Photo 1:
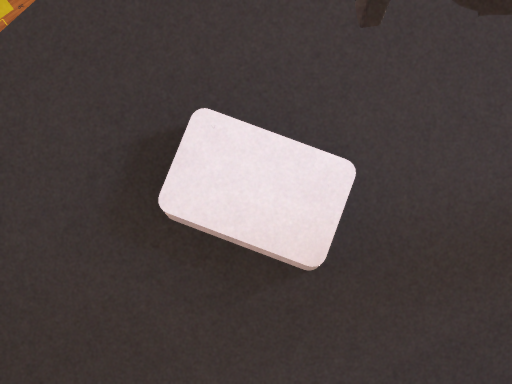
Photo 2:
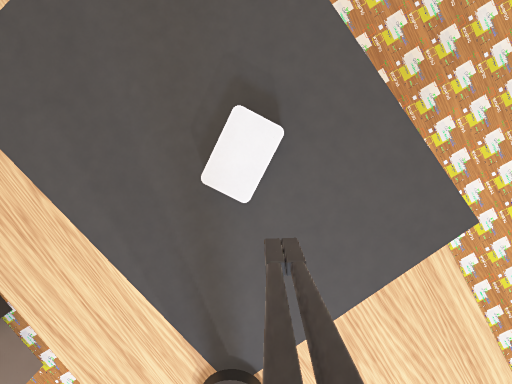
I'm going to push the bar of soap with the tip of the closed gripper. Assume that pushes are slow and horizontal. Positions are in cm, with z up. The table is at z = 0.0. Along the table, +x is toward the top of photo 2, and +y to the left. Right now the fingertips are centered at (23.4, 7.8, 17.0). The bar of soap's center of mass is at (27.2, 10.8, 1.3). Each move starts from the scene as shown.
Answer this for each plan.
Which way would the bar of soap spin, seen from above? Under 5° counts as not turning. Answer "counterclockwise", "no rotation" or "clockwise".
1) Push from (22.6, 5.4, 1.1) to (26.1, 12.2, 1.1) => clockwise
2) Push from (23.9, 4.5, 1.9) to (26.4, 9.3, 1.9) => no rotation
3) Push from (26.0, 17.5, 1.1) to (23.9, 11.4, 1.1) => counterclockwise
